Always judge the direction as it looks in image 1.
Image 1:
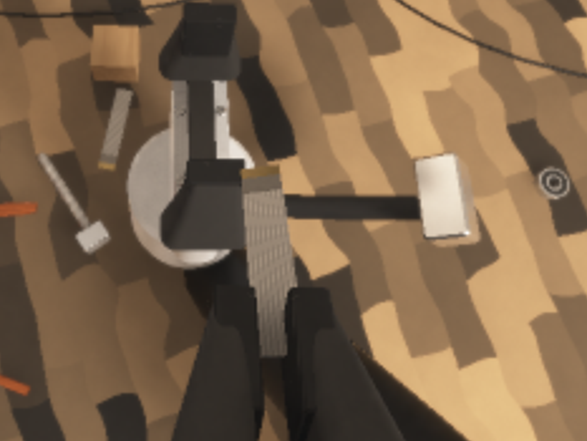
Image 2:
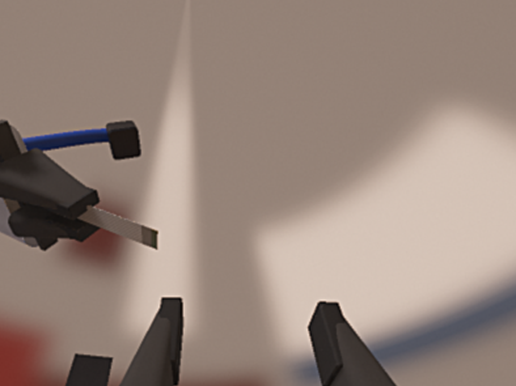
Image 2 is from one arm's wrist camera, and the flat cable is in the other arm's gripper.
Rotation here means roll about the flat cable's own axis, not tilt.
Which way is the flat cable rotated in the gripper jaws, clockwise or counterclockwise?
counterclockwise
